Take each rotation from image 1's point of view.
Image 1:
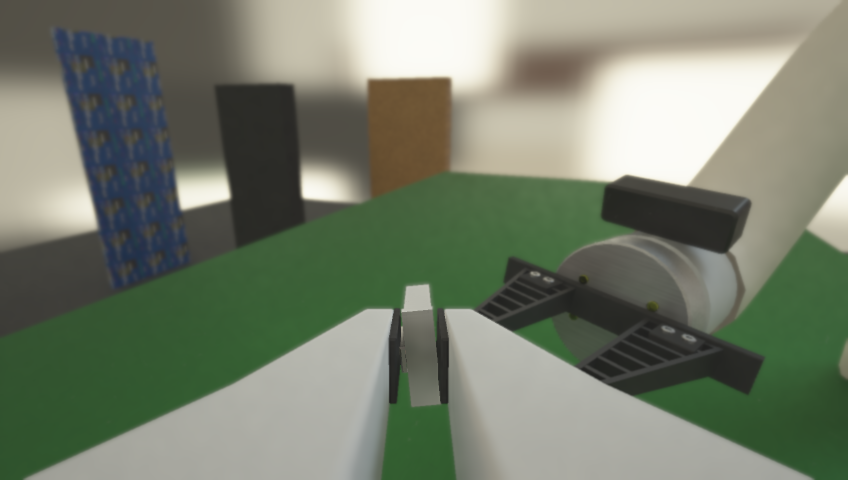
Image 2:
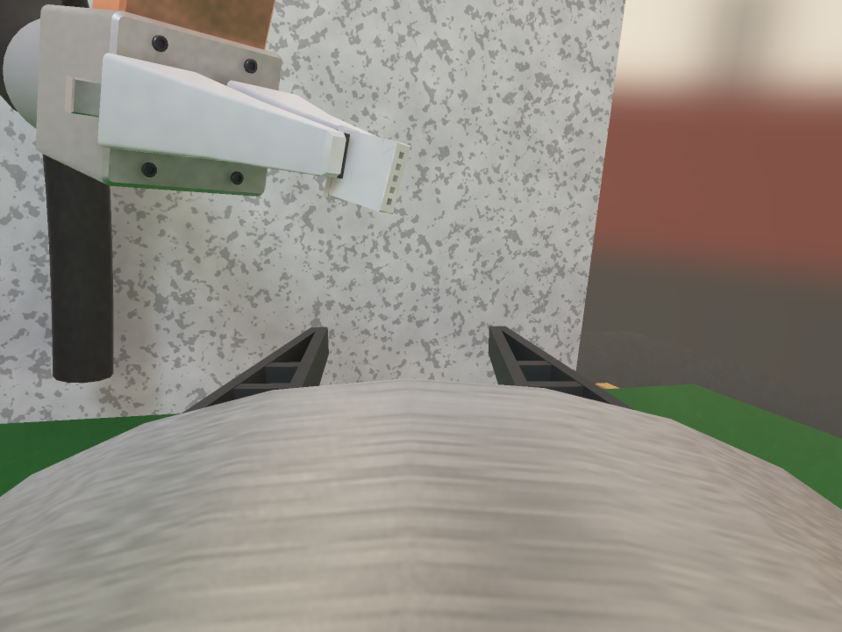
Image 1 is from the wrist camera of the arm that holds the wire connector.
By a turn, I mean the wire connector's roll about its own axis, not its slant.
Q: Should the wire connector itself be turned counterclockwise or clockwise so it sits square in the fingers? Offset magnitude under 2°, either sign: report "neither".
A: clockwise

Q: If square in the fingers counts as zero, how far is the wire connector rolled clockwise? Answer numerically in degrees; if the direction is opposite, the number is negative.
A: -6
